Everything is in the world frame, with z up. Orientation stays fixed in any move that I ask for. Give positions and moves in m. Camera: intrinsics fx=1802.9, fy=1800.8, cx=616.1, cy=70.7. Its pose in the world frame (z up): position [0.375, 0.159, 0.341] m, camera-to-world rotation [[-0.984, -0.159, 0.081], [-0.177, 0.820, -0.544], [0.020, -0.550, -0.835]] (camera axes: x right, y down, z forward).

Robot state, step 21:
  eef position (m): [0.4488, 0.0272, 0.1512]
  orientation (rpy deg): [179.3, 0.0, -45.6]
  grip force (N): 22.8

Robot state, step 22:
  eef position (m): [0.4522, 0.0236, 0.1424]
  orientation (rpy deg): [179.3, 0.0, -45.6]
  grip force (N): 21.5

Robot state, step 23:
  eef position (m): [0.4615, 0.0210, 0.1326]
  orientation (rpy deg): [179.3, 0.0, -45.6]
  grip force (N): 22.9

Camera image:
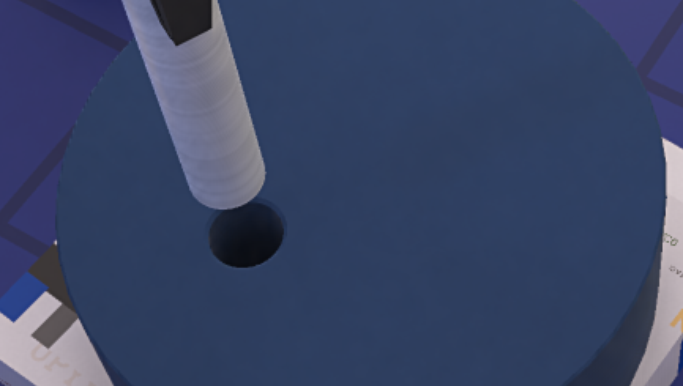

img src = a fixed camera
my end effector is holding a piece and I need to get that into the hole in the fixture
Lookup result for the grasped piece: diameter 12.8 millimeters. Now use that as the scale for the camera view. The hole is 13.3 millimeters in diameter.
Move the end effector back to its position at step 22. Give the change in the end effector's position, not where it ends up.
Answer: [-0.0093, 0.0026, 0.0098]
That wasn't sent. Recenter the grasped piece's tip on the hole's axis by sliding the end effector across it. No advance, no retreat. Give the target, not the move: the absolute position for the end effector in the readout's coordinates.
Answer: [0.4614, 0.0210, 0.1326]
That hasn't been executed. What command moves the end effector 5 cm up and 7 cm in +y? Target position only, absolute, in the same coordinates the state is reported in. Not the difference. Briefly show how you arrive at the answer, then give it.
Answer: Now at [0.4615, 0.0210, 0.1326]
Move by [0.0000, 0.0700, 0.0500]
x: 0.4615 + 0.0000 = 0.4615
y: 0.0210 + 0.0700 = 0.0910
z: 0.1326 + 0.0500 = 0.1826
Answer: [0.4615, 0.0910, 0.1826]
